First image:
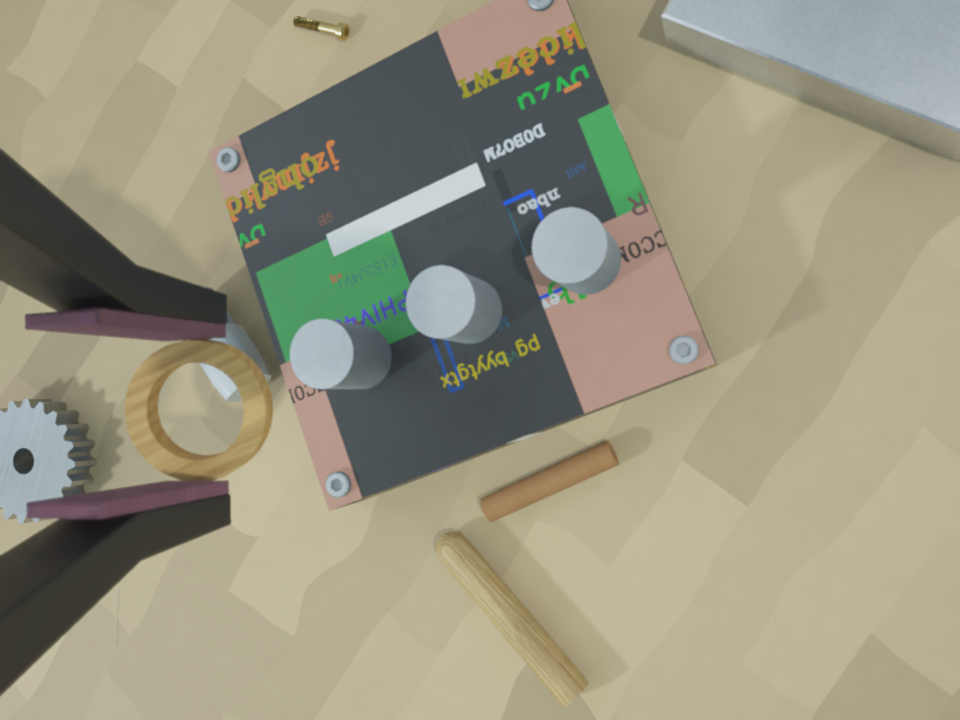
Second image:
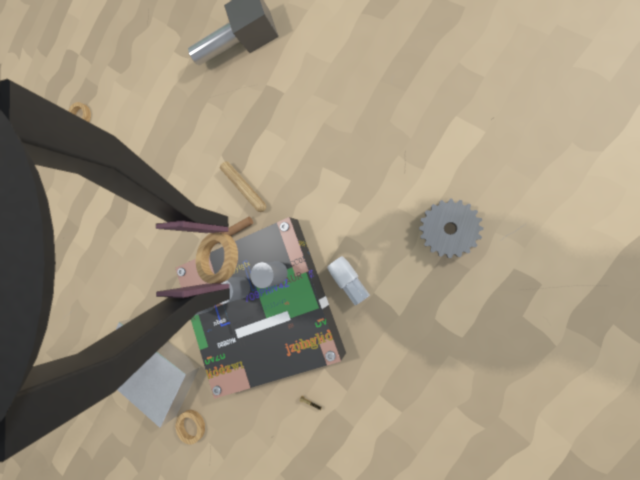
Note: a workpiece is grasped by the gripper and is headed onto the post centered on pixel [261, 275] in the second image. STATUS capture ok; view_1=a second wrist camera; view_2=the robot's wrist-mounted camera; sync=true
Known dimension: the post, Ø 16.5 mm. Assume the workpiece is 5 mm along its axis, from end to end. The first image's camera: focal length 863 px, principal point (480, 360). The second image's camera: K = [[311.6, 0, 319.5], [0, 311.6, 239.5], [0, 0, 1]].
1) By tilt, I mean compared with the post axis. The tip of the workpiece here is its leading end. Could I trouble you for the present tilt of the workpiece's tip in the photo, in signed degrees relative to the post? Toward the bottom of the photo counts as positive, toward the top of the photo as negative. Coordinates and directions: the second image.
+8°

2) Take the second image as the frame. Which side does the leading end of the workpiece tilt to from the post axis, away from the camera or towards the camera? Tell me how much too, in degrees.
14° towards

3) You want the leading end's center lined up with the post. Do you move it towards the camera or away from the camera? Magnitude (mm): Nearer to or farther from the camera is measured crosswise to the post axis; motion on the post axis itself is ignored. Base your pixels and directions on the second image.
1.3 mm away
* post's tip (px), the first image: (321, 353)
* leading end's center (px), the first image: (205, 407)
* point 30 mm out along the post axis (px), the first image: (252, 347)
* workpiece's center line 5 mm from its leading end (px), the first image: (195, 411)
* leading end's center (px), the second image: (220, 258)
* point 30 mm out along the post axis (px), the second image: (236, 279)
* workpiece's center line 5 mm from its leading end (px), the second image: (212, 257)
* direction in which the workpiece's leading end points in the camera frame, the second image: [0.52, 0.14, 0.84]
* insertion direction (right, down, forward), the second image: [0.29, 0.04, 0.96]
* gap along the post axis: 45.9 mm
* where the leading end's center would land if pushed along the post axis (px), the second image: (262, 256)
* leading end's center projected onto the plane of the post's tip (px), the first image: (320, 404)
